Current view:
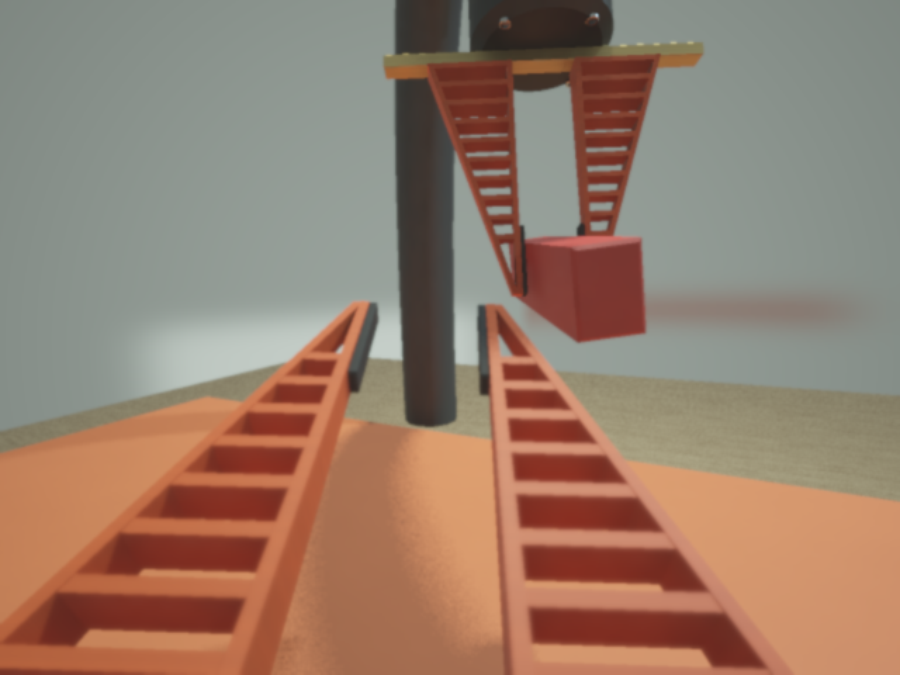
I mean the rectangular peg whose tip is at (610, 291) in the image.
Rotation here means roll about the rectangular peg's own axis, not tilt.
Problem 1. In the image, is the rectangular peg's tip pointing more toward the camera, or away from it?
Toward
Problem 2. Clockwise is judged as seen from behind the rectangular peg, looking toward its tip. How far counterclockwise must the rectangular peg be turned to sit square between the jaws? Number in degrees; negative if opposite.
6
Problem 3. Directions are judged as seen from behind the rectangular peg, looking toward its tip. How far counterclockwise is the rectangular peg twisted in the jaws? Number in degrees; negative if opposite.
-6
